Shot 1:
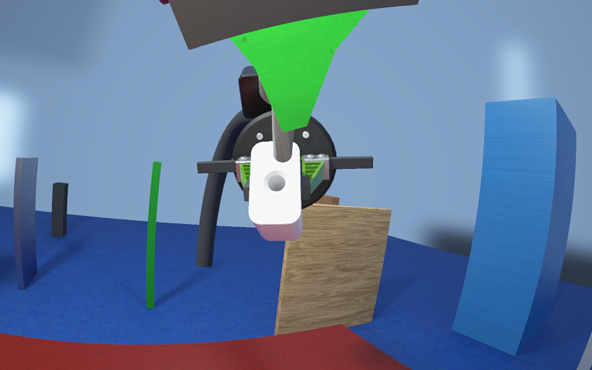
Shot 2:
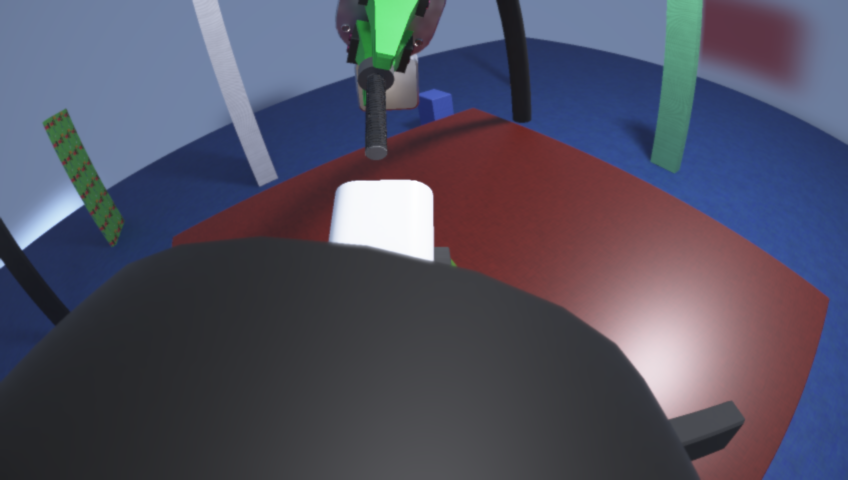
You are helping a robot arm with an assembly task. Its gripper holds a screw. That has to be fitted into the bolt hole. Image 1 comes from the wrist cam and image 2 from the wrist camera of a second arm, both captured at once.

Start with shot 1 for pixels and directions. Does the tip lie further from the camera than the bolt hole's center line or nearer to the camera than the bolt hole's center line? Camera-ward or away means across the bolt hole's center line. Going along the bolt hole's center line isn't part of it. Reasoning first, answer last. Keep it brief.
Shot 1: tip at [282, 154], bolt hole at [276, 181]
Shot 2: tip at [376, 153], bolt hole at [386, 226]
Let g be the gap along the axis, d the offset away from shot 1's camera, and s the offset to the right in shot 1
s ≈ 5.2 mm
In shot 1 it looks 10.2 mm out along the axis: 0.39 g + 0.92 d - 0.04 s = 10.2
In shot 2 it looks 25.0 mm out along the axis: 0.87 g + 0.48 d + 0.03 s = 25.0
Solving: g = 29.1 mm, d = -1.0 mm
=> nearer
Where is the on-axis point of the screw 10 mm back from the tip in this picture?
[282, 141]
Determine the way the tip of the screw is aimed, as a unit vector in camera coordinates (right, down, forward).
[-0.05, 0.44, 0.90]
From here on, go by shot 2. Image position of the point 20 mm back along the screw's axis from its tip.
[375, 112]
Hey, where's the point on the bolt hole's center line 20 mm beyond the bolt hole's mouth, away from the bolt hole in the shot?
[390, 173]
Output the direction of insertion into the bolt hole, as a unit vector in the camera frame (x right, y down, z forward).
[0.00, 0.89, -0.46]
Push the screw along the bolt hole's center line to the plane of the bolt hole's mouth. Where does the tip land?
[369, 226]
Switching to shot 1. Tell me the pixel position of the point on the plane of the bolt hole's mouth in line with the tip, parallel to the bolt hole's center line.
[287, 181]
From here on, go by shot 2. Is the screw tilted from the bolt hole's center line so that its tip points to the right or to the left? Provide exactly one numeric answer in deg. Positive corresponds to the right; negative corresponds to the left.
5
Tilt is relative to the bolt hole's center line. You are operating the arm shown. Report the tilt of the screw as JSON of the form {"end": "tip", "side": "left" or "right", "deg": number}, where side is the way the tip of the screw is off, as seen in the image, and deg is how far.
{"end": "tip", "side": "right", "deg": 5}
